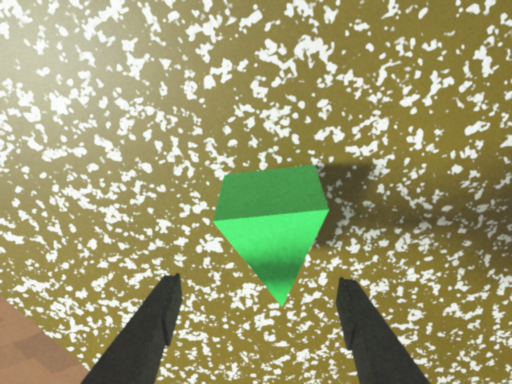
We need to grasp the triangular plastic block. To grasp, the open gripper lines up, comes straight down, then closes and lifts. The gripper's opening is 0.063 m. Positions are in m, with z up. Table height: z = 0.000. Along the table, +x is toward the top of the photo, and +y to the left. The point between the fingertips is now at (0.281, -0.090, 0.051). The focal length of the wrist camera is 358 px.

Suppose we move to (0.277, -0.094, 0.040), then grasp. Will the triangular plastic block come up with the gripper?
Yes.

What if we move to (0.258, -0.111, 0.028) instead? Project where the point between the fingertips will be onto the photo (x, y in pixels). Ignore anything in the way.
(303, 291)

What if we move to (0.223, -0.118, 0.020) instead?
(309, 328)
